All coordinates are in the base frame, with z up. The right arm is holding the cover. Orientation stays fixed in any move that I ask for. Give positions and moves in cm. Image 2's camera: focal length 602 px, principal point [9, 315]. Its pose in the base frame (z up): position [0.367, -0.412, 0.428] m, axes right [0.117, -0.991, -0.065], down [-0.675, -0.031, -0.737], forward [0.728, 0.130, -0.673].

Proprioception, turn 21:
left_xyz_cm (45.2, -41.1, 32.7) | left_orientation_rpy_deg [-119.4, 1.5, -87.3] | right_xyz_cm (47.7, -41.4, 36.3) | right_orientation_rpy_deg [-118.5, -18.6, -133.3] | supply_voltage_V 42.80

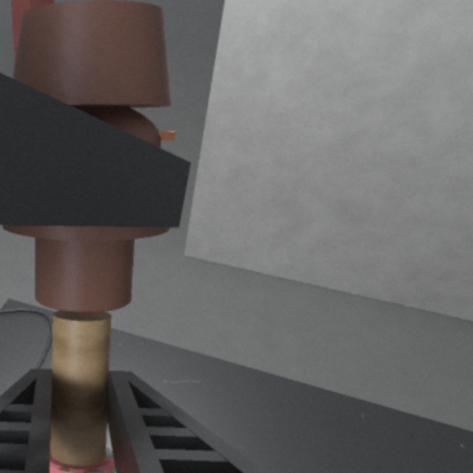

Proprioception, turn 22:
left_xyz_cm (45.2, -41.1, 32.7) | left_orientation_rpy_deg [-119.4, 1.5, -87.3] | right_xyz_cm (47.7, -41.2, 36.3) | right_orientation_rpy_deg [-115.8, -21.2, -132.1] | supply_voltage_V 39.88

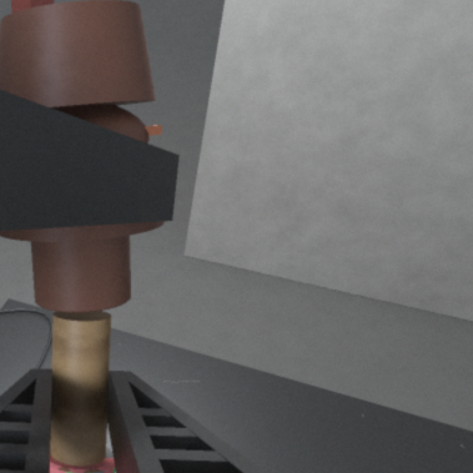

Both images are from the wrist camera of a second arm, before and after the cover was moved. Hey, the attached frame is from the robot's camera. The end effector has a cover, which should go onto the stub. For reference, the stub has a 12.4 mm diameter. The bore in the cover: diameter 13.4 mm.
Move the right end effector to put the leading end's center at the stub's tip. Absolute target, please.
(47.4, -41.2, 36.1)
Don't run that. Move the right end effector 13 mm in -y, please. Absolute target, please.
(47.7, -42.5, 36.3)
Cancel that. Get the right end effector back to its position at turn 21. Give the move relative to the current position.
(0.0, -0.2, 0.0)
